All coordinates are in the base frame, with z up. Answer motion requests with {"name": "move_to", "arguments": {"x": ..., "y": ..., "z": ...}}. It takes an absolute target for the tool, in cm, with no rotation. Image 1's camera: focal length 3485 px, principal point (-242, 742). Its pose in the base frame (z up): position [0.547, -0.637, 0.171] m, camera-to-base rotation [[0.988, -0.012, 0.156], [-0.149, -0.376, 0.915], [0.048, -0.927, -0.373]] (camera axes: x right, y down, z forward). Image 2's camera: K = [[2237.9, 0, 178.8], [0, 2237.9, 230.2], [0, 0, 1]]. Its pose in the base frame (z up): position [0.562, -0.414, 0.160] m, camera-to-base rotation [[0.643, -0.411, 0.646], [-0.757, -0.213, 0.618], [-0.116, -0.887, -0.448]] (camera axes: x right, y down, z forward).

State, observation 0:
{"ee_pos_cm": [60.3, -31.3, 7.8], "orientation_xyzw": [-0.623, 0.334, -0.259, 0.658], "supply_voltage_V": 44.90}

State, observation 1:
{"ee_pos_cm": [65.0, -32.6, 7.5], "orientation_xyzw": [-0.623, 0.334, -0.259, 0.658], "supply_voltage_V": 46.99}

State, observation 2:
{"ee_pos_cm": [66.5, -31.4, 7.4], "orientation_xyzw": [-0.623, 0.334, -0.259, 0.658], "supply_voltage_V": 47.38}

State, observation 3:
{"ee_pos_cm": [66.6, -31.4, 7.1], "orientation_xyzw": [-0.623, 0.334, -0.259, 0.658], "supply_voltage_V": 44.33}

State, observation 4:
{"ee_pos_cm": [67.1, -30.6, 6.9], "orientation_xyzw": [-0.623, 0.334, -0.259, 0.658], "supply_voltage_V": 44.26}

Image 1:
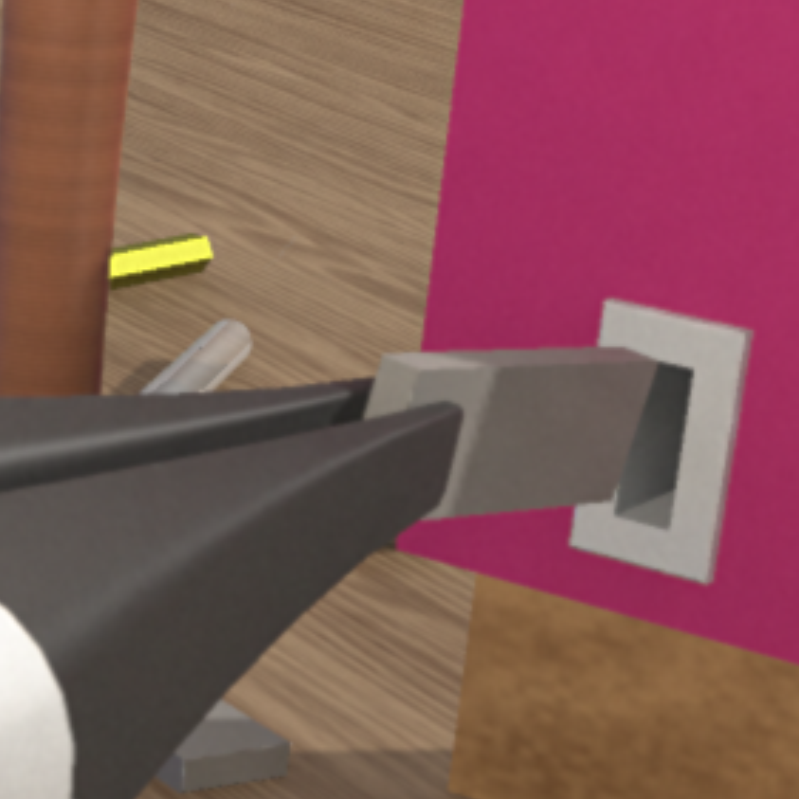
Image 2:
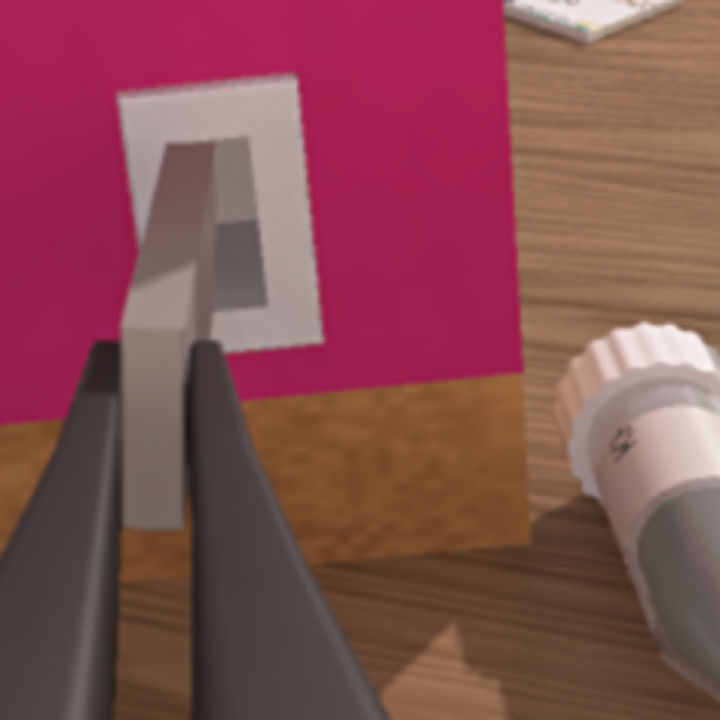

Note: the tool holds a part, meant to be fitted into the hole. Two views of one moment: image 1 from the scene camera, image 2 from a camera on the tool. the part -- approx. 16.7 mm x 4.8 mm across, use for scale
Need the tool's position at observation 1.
[65.0, -32.6, 7.5]
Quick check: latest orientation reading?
[-0.623, 0.334, -0.259, 0.658]
